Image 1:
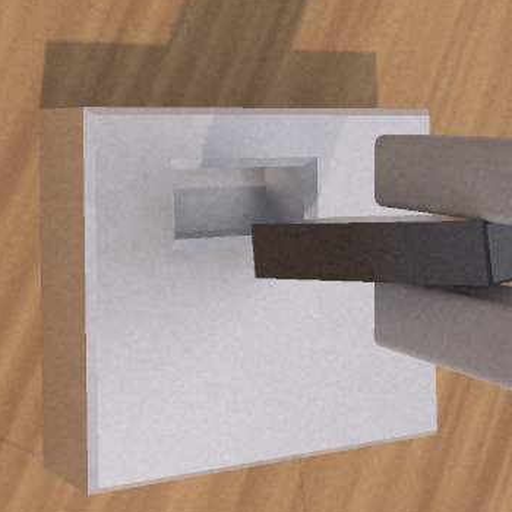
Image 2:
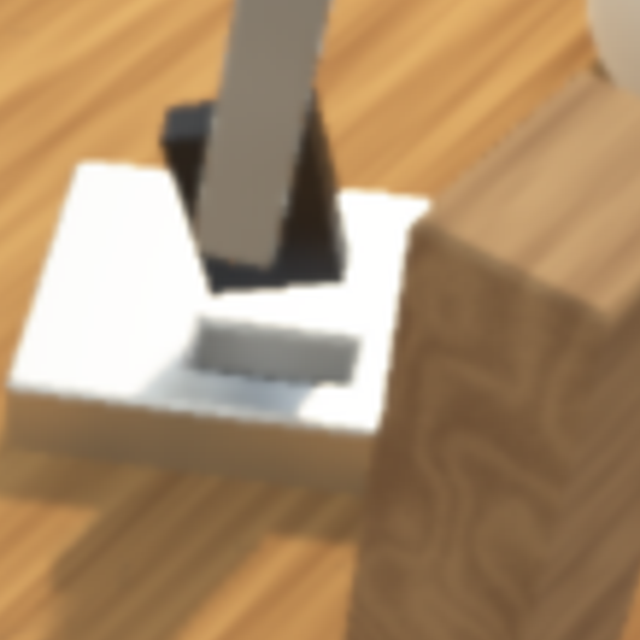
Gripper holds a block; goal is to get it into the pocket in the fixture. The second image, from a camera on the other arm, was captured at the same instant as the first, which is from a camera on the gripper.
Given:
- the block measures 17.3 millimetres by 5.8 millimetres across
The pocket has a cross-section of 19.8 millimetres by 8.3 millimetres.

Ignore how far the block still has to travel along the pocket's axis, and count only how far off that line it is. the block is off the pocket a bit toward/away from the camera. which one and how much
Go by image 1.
away, 0.9 mm
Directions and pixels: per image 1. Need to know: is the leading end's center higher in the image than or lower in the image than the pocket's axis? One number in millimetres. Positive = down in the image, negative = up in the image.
4.4
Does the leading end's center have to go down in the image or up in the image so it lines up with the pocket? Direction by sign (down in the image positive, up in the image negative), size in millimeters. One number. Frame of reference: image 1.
-4.4
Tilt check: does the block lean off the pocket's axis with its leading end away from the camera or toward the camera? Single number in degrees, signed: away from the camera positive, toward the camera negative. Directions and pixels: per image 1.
-15
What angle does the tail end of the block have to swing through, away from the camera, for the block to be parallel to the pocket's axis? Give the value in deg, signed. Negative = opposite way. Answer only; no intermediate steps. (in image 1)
-15
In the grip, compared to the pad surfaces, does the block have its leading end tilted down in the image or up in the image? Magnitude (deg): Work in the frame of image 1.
Down, 6°
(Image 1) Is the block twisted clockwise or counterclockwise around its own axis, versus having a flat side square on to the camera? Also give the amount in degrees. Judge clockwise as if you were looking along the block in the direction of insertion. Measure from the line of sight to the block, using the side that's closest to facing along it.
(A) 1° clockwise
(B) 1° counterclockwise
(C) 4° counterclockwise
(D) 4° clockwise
C
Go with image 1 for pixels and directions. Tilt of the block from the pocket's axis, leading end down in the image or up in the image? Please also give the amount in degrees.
Down, 7°
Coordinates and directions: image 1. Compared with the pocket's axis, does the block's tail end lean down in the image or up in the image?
Up
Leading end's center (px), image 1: [295, 245]
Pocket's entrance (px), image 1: [247, 202]
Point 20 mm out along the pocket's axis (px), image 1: [382, 214]
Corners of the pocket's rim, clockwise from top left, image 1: [179, 169], [310, 166], [311, 232], [180, 240]
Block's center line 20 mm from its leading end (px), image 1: [480, 246]
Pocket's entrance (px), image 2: [274, 350]
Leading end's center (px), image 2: [280, 277]
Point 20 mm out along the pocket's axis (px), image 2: [285, 215]
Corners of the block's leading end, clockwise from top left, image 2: [216, 266], [354, 253], [348, 288], [208, 300]
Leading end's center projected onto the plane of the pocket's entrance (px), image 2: [276, 325]
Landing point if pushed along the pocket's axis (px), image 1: [250, 239]
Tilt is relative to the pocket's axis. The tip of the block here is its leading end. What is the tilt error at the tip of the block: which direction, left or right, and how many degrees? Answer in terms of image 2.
Right, 16°
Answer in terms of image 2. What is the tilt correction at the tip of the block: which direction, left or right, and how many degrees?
Left, 16°
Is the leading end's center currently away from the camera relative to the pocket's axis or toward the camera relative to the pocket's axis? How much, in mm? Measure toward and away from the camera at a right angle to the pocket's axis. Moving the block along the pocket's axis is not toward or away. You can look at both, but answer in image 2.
Away, 4.5 mm
